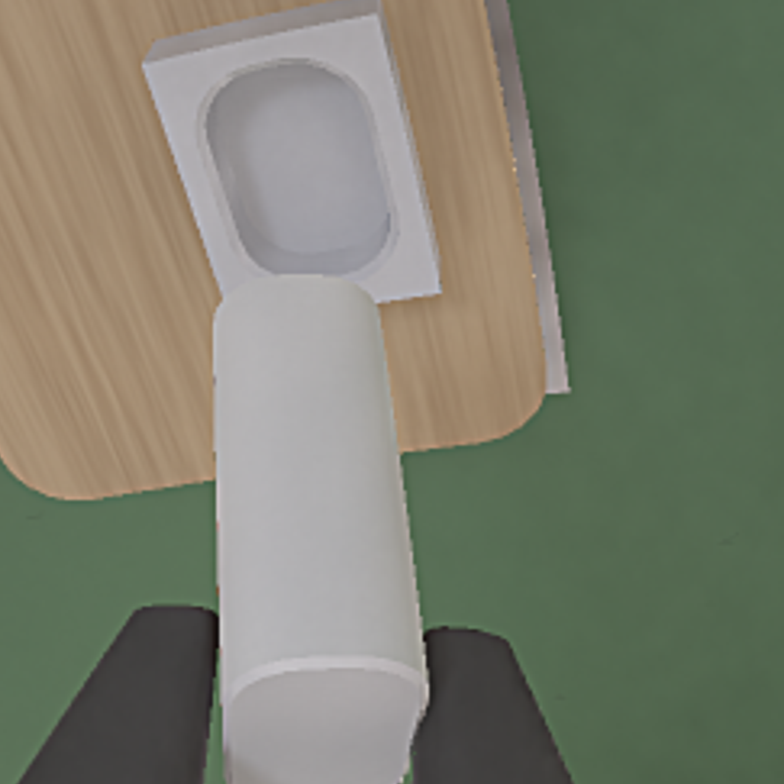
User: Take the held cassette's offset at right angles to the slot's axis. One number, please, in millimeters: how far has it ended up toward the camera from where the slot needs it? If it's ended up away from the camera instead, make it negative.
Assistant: -5 mm
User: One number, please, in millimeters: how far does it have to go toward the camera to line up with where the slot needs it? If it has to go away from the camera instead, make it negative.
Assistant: +5 mm
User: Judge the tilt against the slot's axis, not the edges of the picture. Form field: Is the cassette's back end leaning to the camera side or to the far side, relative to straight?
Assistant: The back end leans 11° to the far side.
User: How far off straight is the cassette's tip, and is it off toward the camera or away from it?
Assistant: 11°, toward the camera
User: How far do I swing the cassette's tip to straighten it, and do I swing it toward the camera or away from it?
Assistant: 11°, away from the camera
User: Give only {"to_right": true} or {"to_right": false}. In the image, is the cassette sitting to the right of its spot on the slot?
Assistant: {"to_right": true}
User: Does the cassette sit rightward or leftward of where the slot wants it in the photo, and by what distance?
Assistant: Rightward, 2 mm
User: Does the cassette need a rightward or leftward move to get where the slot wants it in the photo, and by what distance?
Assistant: Leftward, 2 mm
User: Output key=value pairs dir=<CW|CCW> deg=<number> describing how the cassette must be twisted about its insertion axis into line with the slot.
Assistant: dir=CCW deg=16
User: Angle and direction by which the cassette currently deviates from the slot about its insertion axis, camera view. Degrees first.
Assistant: 16° clockwise
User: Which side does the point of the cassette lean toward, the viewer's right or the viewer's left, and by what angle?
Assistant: The viewer's left, 9°
